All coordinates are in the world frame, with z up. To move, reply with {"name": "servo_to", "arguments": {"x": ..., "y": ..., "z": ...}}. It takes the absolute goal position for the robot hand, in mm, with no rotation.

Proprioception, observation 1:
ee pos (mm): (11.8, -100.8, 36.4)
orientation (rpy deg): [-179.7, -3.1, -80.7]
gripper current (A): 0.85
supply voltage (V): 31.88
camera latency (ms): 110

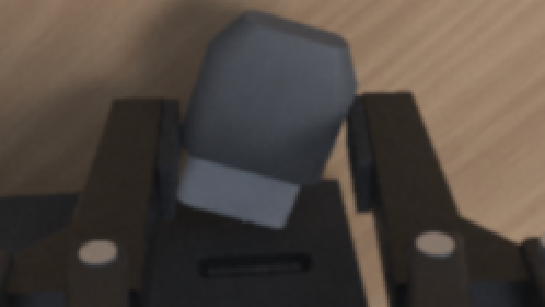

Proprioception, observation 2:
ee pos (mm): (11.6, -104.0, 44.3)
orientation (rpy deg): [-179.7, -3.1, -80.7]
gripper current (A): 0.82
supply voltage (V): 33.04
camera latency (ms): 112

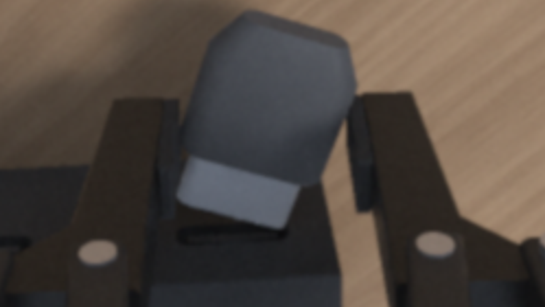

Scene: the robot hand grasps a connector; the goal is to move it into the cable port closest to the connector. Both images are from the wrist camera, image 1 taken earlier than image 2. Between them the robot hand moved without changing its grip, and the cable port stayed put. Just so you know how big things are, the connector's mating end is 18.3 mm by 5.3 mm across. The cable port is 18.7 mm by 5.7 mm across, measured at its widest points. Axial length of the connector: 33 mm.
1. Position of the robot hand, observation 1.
(11.8, -100.8, 36.4)
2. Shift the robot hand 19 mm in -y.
{"name": "servo_to", "arguments": {"x": 11.6, "y": -123.0, "z": 44.3}}
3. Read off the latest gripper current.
0.82 A
